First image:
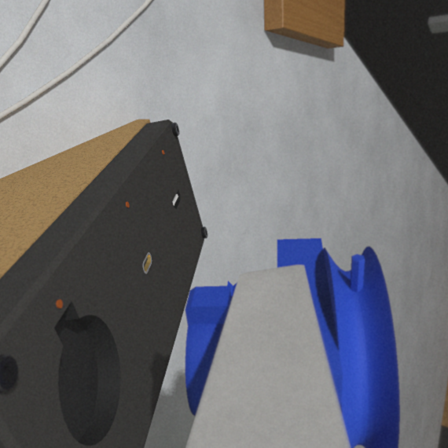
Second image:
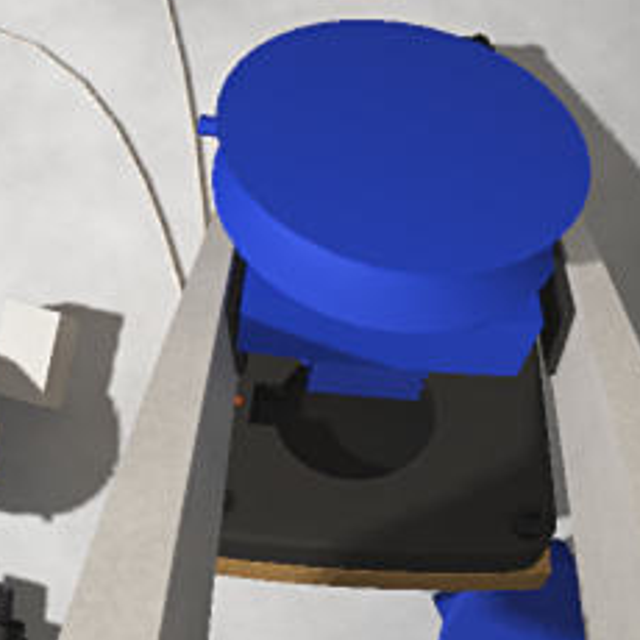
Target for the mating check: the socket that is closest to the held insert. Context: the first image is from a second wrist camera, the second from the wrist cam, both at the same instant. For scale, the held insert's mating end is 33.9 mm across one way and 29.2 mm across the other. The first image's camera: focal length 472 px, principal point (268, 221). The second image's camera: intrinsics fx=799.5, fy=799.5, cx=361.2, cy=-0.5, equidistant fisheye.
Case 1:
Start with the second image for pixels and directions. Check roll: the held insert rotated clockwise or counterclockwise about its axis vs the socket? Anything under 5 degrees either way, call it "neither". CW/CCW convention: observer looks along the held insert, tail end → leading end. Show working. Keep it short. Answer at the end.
Across its leading end, its midline runs from (266, 308) to (448, 327)
Matched to the socket, that would run from (267, 305) to (448, 330)
So it's rolled about 2° counterclockwise
=> neither
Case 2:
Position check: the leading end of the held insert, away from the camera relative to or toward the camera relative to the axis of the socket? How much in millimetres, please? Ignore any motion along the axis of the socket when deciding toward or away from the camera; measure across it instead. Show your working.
The second image: leading end at (358, 319), socket at (355, 410)
The first image: leading end at (196, 356), socket at (93, 377)
Let g be the gap along the axis, d the offset away from the second image's camera, and s the offset to the right in the second image
s ≈ 0.2 mm
In the second image it looks 16.4 mm out along the axis: 0.52 g + 0.85 d = 16.4
In the first image it looks 24.8 mm out along the axis: 0.89 g + 0.33 d + 0.32 s = 24.8
Solving: g = 26.7 mm, d = 3.0 mm
=> 3.0 mm away
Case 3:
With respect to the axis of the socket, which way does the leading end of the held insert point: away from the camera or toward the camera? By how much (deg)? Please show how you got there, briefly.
If it were straight, the held insert would be seen about 38° from end-on
It's seen about 38° from end-on
Its tail end leans 38 - 38 = 0°
=> 0 degrees
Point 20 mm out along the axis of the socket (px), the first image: (168, 367)
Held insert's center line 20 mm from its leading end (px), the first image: (275, 355)
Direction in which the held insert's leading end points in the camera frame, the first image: [-1.00, 0.03, 0.04]
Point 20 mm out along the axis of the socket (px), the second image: (356, 354)
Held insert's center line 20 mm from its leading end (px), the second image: (377, 243)
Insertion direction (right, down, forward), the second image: [-0.02, 0.87, 0.49]
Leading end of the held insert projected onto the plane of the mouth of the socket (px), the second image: (356, 398)
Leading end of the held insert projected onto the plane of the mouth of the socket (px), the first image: (97, 369)
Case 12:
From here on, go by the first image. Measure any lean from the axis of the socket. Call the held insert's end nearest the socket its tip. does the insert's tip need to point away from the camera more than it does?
yes
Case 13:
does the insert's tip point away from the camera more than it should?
no
